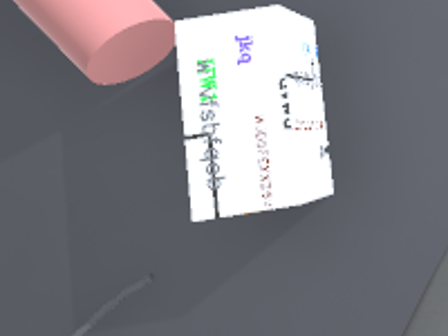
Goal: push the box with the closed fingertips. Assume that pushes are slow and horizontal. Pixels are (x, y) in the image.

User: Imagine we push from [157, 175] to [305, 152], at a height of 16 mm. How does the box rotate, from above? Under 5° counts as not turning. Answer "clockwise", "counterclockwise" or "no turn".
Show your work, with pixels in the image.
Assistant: In the image, it goes mostly right.
The center of mass is at [258, 112].
The push's line passes below the center of mass.
Pushing right, below the center of mass, turns it counterclockwise.
Answer: counterclockwise
